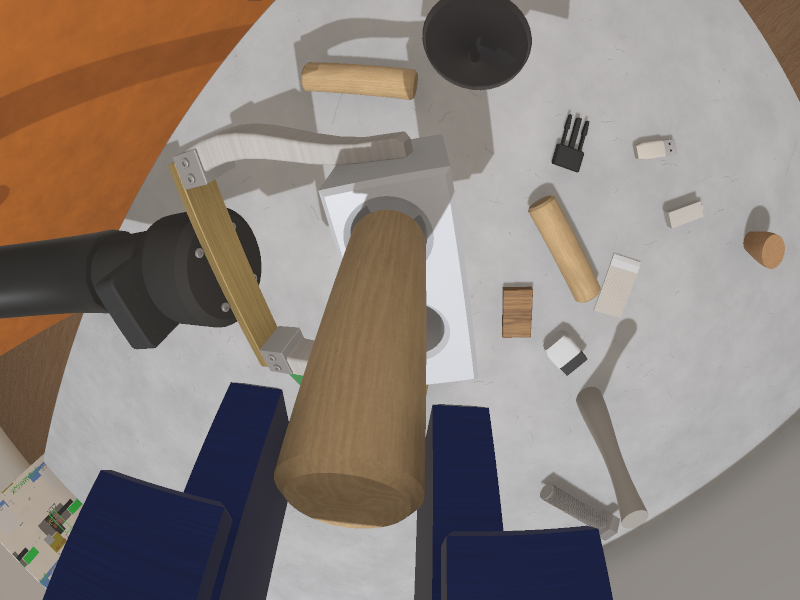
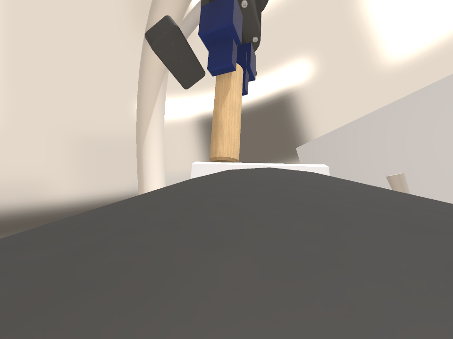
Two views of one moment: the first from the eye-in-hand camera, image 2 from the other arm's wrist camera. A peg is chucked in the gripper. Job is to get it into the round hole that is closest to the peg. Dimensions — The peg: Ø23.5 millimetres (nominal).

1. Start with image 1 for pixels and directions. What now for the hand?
Move the peg 0.7 mm further from the camera. Then push it straight in.
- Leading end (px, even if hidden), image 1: (388, 242)
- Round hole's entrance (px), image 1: (388, 238)
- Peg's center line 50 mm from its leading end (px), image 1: (370, 350)
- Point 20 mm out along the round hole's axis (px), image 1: (383, 270)
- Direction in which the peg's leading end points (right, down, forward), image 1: [0.05, -0.57, 0.82]
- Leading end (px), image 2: (224, 163)
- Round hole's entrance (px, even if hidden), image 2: (224, 167)
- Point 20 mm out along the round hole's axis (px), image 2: (226, 143)
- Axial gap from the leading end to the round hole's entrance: 3.7 mm
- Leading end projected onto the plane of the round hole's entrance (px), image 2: (223, 167)
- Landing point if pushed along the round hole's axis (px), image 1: (389, 236)
